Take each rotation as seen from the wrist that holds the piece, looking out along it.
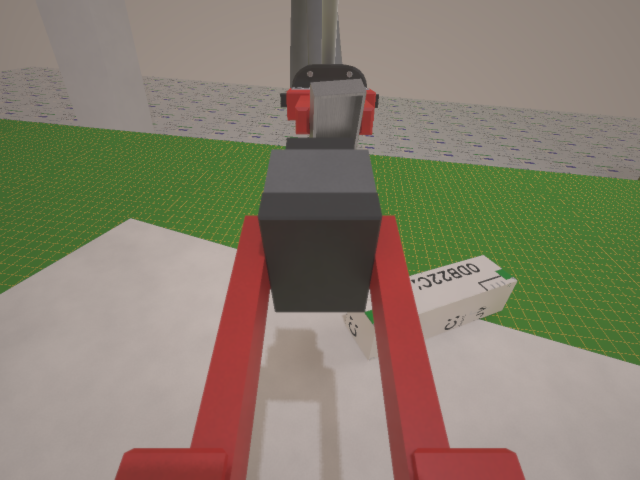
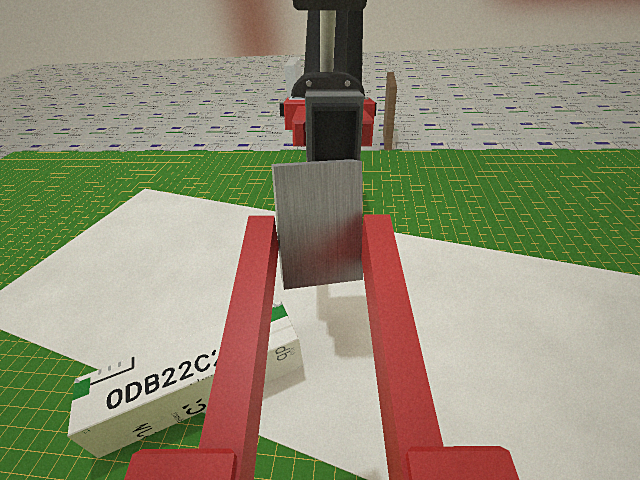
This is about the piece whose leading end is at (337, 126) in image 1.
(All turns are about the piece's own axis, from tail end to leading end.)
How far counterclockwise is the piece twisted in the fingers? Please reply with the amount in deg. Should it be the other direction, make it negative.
+2

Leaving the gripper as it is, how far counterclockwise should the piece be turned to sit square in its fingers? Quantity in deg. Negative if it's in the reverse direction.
-2
